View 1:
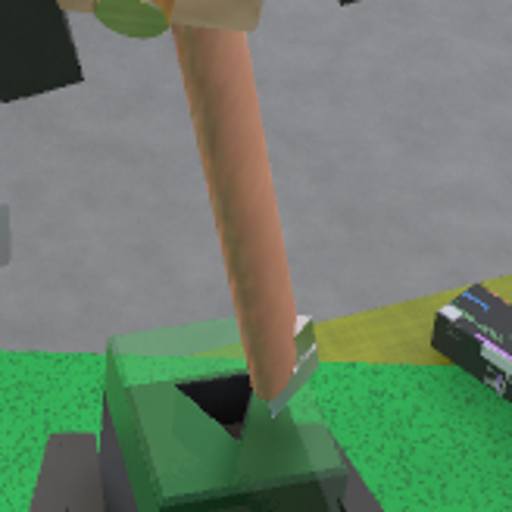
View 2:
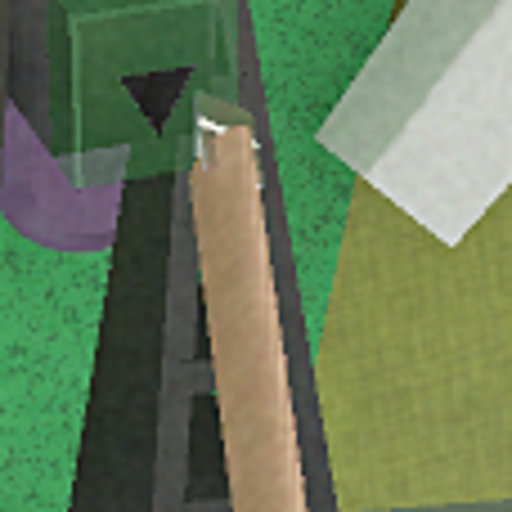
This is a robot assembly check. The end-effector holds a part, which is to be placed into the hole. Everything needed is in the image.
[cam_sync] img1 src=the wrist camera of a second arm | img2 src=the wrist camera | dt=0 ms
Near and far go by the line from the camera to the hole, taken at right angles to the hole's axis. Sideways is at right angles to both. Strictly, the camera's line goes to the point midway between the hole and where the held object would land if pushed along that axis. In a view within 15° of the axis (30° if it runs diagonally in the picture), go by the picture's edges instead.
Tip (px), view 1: (280, 380)
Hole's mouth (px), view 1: (224, 398)
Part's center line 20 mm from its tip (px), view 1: (254, 251)
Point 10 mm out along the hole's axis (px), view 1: (238, 300)
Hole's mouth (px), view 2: (158, 93)
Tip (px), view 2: (213, 113)
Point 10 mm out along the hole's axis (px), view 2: (207, 148)
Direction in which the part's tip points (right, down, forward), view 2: [-0.02, -0.53, 0.85]
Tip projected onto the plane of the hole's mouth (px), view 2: (201, 99)
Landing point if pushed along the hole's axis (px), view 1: (276, 403)
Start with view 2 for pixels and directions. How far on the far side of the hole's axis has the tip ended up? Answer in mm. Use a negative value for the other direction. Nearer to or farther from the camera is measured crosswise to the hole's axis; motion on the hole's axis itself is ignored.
3
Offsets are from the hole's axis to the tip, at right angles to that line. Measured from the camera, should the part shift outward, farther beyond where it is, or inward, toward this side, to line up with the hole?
Inward
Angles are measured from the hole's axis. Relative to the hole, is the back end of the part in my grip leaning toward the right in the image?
No
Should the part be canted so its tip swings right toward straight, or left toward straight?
Left
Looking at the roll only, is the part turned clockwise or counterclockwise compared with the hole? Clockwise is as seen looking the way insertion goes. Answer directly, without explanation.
Clockwise
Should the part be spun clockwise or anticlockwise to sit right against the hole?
anticlockwise
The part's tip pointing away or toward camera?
toward
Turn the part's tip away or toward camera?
away
